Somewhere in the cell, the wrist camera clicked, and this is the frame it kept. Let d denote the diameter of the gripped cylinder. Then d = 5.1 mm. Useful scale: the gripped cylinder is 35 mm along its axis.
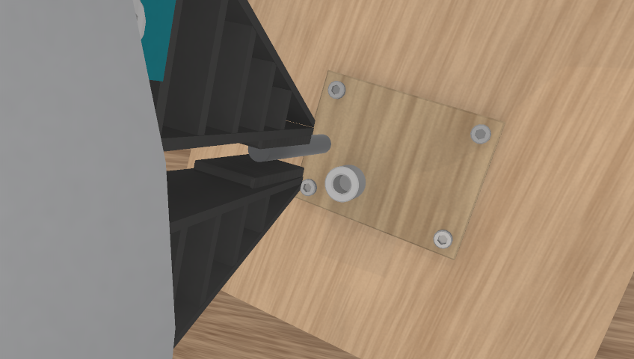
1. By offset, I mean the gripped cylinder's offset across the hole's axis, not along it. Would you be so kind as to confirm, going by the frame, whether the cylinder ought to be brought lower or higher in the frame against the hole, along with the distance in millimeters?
Lower, 12.7 mm
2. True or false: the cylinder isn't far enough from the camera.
True
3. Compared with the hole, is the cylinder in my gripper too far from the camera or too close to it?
It's too close to the camera.
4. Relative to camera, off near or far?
Near
